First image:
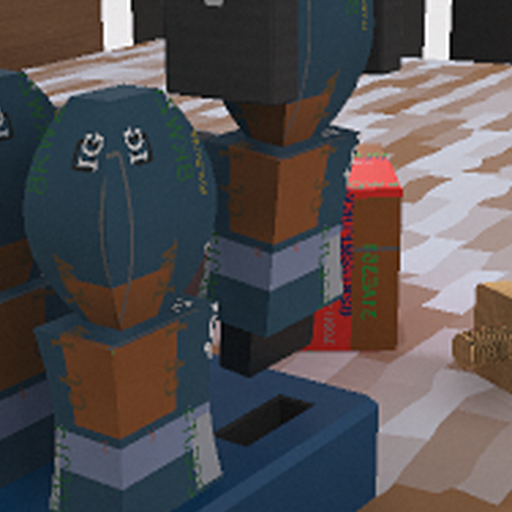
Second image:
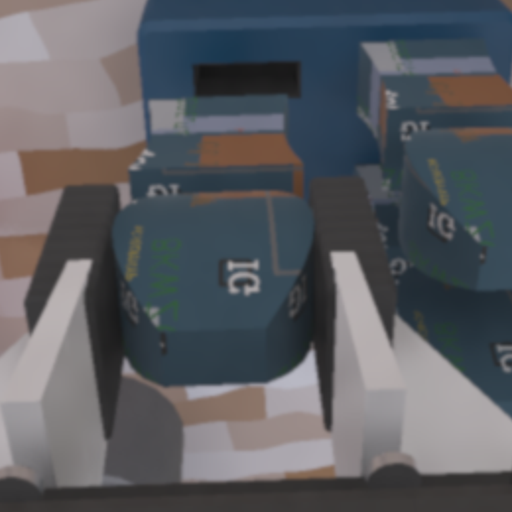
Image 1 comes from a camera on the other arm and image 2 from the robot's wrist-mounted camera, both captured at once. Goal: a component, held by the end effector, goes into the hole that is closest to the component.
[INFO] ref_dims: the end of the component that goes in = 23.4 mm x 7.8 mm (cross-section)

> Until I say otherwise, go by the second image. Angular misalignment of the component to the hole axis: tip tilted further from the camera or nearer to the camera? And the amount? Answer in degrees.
6° further
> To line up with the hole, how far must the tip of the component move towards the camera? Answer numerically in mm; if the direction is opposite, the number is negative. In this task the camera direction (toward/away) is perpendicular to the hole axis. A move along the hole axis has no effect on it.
3.9
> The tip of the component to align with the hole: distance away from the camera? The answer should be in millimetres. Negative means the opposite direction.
-3.9
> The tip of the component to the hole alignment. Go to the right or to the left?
Right
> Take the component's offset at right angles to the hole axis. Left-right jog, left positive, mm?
-6.3 mm
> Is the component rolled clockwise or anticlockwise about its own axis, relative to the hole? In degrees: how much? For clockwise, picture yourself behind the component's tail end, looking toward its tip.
0°
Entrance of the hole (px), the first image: (263,419)
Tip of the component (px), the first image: (266,355)
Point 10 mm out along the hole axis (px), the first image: (263,375)
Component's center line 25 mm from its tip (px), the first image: (275,244)
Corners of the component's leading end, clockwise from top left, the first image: (220,367), (281,334), (309,344), (249,378)
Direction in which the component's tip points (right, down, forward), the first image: [-0.06, 0.89, 0.45]
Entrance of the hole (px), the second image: (247,81)
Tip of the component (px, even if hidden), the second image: (220,118)
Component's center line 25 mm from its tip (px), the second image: (219,162)
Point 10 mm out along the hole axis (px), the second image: (248,99)
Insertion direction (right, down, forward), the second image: [-0.03, -0.47, 0.88]
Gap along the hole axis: 11.4 mm
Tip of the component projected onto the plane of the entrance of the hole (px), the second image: (220,96)
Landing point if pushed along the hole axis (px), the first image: (266,404)
